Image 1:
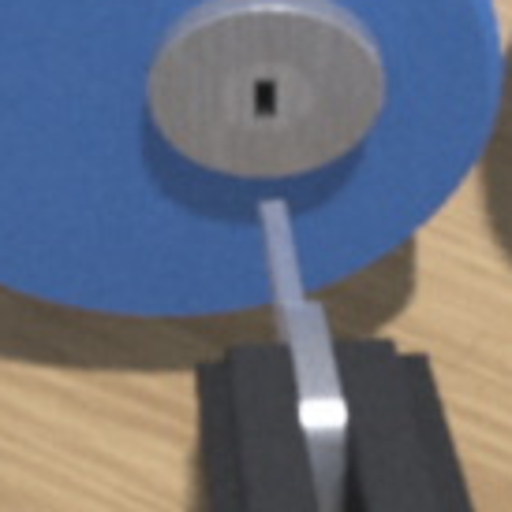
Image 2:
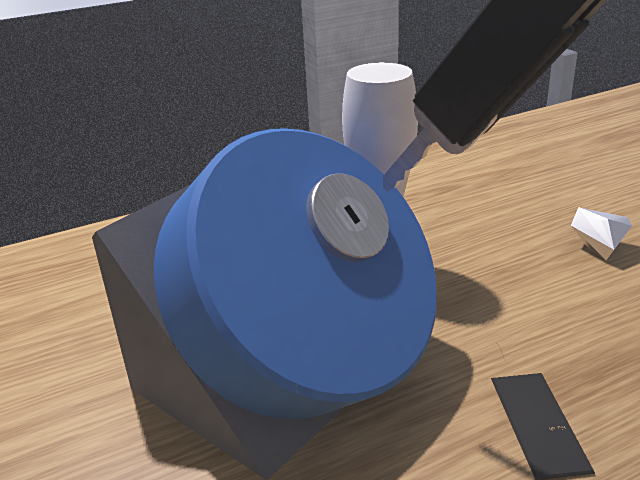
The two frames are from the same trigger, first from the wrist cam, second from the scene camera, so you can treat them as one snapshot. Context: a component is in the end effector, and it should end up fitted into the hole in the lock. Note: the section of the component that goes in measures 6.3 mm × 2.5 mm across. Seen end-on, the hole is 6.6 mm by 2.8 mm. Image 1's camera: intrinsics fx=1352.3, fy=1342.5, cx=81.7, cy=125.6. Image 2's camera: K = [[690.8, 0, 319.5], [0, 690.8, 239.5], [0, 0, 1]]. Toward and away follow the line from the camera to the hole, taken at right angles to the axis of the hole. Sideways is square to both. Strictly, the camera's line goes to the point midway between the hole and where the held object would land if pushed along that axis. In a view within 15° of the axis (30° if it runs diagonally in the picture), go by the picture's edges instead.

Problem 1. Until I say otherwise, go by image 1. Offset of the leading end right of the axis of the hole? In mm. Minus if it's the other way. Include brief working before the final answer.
Leading end at (269, 207), hole at (264, 98)
Gap along the axis ≈ 19.2 mm
Pushed straight in, it lands at (264, 97)
Its miss has a component of 0.1 px right
Scale that way ≈ 7.91 px/mm
Offset = 0.1 / 7.91 = 0.0 mm
So: 0.0
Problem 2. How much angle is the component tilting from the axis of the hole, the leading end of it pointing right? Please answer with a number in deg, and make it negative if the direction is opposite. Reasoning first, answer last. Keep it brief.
Leading end at (269, 207)
30 mm back along its center line: (302, 390)
If it were straight, that would be at (278, 424)
The difference has a component of 25.2 px right
At about 10.08 px/mm, that's 25.2 / 10.08 = 2.5 mm
Its tail end leans asin(2.5 / 30) = 5° that way, so its leading end points left
So: -5
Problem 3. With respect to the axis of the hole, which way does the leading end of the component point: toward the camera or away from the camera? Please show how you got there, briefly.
Leading end at (269, 207)
30 mm back along its center line: (302, 390)
If it were straight, that would be at (278, 424)
The difference has a component of 29.4 px toward the camera
At about 5.68 px/mm, that's 29.4 / 5.68 = 5.2 mm
Its tail end leans asin(5.2 / 30) = 10° that way, so its leading end points away from the camera
So: away
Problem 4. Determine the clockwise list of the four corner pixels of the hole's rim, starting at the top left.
(253, 79), (276, 78), (275, 116), (253, 116)
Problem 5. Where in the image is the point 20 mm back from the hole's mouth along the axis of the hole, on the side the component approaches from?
(269, 213)
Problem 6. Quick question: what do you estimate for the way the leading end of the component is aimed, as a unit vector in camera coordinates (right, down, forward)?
[0.00, -0.56, 0.83]
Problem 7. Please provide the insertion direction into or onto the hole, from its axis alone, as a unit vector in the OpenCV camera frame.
[0.07, -0.70, 0.72]
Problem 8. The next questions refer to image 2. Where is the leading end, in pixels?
(387, 188)
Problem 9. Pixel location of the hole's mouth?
(352, 214)
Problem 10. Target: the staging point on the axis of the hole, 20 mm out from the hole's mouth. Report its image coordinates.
(389, 187)
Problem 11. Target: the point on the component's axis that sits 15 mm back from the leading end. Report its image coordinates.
(414, 156)
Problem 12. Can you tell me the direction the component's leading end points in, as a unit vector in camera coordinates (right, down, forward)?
[-0.46, 0.55, 0.70]
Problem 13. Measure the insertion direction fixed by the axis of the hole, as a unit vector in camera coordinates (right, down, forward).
[-0.52, 0.38, 0.77]
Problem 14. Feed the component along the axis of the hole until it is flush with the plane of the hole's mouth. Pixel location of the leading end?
(351, 214)
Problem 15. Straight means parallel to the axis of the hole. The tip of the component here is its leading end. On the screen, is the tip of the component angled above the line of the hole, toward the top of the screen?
No
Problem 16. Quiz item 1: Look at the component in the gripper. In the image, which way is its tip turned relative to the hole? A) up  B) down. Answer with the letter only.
B
